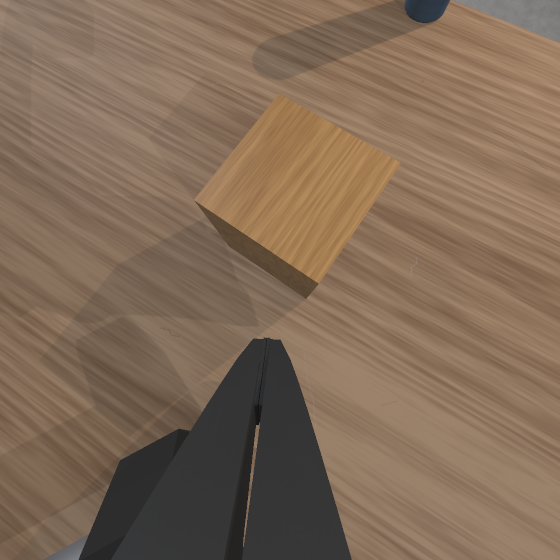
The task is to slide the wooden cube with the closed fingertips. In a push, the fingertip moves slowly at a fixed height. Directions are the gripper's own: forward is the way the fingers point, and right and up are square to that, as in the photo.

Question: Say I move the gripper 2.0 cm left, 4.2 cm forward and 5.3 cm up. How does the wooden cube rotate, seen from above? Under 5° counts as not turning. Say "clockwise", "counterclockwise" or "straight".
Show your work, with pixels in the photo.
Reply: The push goes from (267, 346) to (237, 226).
In the photo, it goes mostly up.
The center of mass is at (295, 214). Projected to the push's height, it's at (294, 223).
The push's line passes left of the center of mass.
Pushing up, left of the center of mass, turns it clockwise.
Answer: clockwise

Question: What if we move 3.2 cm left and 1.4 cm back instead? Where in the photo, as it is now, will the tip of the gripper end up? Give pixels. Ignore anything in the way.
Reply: (199, 365)
